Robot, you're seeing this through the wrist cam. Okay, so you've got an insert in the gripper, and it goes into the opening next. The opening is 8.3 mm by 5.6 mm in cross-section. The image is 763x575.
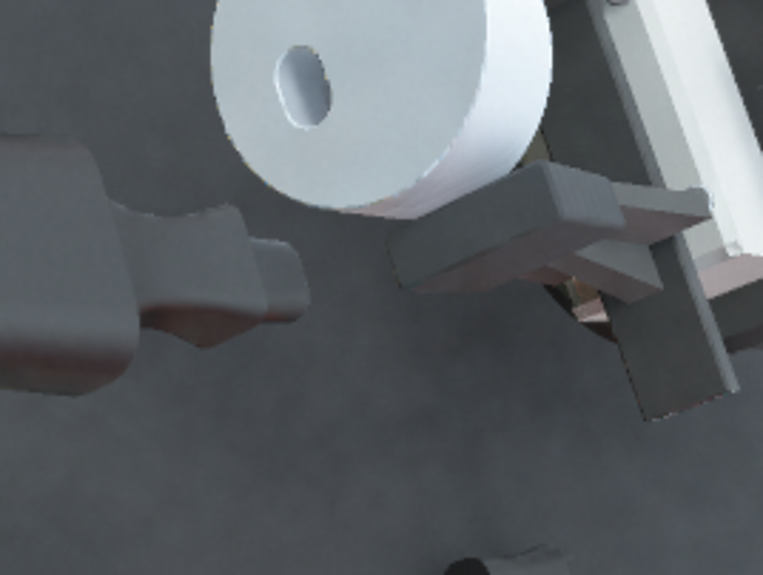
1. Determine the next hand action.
Swing the insert's back end 4° to the near side, pivoting on its leading end. Move the insert 1.83 cm toward the top of the picture and 1.44 cm to the far side. Then slide it straight in.
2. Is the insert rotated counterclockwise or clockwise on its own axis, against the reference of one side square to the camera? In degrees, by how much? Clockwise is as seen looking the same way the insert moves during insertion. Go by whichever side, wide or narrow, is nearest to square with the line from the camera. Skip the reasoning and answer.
24° counterclockwise
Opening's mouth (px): (302, 87)
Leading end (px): (285, 282)
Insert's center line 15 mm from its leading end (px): (164, 273)
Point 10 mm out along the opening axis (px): (245, 70)
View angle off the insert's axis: 38°
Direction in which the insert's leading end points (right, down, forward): [0.50, -0.06, 0.87]
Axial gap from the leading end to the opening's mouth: 1.97 cm
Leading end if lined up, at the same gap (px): (180, 52)
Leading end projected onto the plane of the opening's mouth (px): (395, 285)
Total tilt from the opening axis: 4°
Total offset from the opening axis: 2.33 cm
